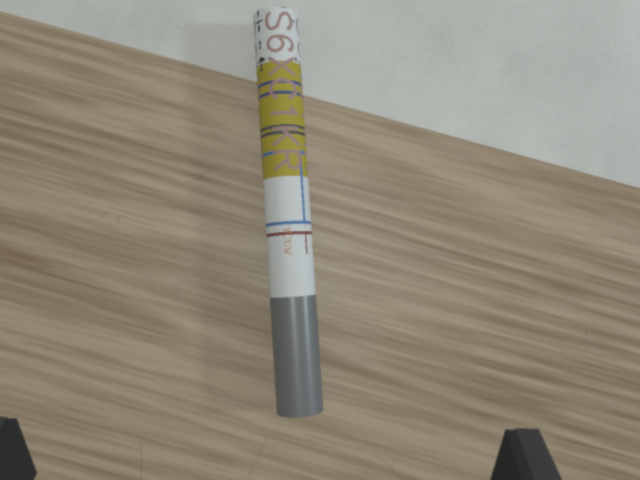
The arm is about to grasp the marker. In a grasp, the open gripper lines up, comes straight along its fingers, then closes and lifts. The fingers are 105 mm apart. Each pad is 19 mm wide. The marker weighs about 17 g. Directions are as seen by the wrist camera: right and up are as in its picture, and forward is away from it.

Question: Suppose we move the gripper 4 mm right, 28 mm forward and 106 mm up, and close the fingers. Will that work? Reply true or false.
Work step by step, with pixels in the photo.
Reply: Open fingertips: (95, 20) and (477, 31)
Their height above the table: 54 mm
Way in: clear.
Between the pads: nothing. They close 40 mm short of it.
Answer: false

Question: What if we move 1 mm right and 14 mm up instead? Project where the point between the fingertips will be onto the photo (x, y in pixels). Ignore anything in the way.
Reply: (266, 389)

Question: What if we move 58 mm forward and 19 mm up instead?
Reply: (281, 327)
